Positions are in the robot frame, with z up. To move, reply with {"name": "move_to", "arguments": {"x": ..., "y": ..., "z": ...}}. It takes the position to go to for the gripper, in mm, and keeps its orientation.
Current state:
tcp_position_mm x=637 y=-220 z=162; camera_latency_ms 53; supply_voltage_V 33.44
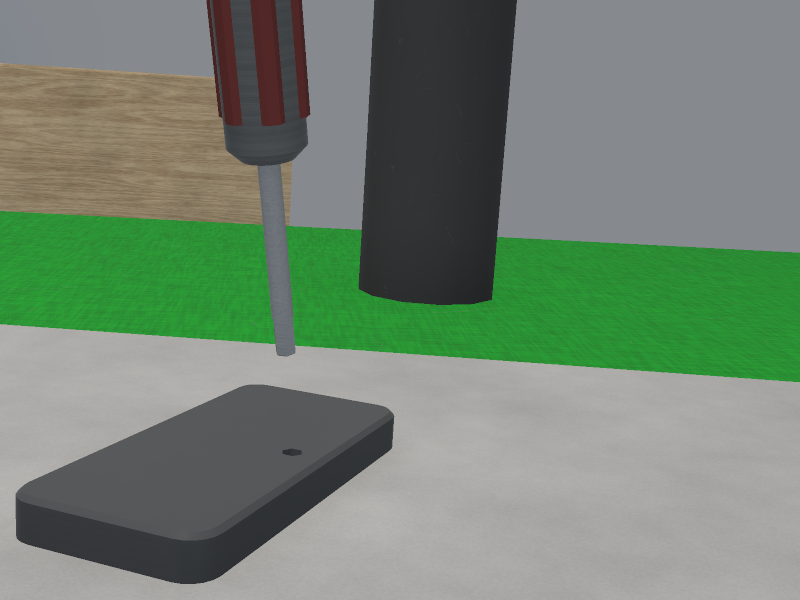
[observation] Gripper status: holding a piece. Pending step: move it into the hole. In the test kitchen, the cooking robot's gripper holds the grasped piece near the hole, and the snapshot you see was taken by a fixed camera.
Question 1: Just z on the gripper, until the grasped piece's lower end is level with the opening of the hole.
{"name": "move_to", "arguments": {"x": 637, "y": -220, "z": 136}}

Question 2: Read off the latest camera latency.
53 ms
